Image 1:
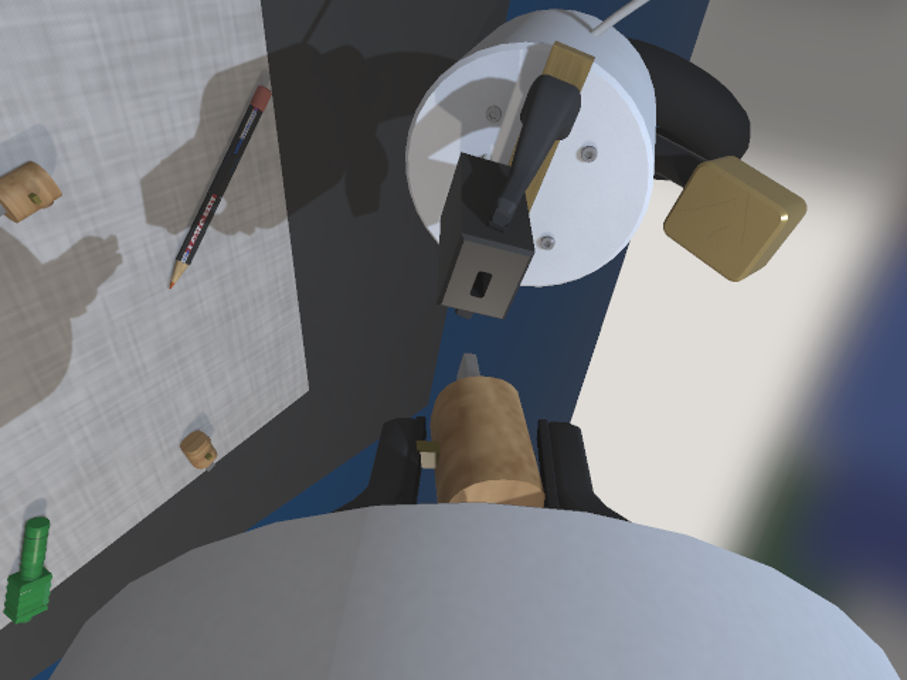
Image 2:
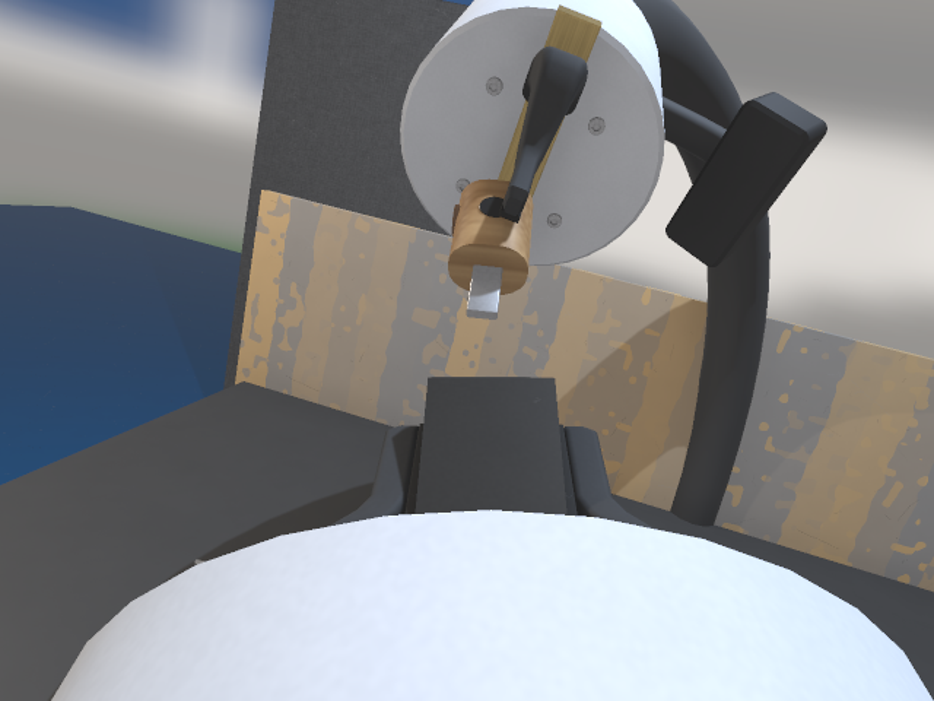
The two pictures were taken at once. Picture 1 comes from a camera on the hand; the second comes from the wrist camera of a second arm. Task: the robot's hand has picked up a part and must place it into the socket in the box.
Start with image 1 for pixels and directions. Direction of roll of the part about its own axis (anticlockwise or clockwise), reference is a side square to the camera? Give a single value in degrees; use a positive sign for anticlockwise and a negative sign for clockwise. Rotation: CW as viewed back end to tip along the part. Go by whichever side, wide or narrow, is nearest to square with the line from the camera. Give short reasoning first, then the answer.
Across its tip, its midline runs from (459, 364) to (472, 366)
Square to the camera, that would run from (459, 366) to (472, 364)
So it's rolled about 21° clockwise
Final answer: -21
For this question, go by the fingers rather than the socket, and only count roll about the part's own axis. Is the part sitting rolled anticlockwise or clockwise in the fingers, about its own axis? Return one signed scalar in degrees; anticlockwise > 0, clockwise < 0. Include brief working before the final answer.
Across its tip, its midline runs from (459, 364) to (472, 366)
Square in the fingers, that would run from (459, 366) to (472, 365)
So it's rolled about 13° clockwise
Final answer: -13
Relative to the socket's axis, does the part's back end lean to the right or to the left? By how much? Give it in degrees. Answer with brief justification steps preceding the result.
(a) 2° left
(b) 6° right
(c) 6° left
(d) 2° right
Tip at (466, 365)
30 mm back along its center line: (486, 478)
If it were straight, that would be at (467, 485)
The difference has a component of 18.7 px to the right
At about 5.68 px/mm, that's 18.7 / 5.68 = 3.3 mm
Its back end leans asin(3.3 / 30) = 6° that way, so its tip points to the left
Final answer: b
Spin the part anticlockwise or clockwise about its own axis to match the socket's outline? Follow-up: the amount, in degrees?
4° clockwise
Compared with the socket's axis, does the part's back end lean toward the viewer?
yes
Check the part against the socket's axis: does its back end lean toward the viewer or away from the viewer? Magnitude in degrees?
3° toward
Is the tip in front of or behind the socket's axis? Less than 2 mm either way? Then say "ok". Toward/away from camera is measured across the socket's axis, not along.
ok
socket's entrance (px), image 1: (480, 284)
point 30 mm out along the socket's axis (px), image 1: (484, 370)
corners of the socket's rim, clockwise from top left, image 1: (478, 270), (493, 274), (483, 298), (468, 295)
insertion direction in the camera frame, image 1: [-0.01, -0.68, 0.74]
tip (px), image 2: (481, 314)
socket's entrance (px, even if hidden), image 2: (484, 406)
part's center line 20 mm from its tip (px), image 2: (490, 253)
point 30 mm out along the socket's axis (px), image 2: (486, 298)
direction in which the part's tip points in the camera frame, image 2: [-0.10, 0.79, -0.60]
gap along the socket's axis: 28.8 mm
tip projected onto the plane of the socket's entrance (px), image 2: (480, 418)
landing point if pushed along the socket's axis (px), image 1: (465, 284)
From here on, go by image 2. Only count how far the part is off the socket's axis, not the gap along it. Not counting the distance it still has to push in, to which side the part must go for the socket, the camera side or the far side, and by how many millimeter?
To the camera side, 3.8 mm.
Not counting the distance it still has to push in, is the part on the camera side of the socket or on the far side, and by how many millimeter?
On the far side, 3.8 mm.
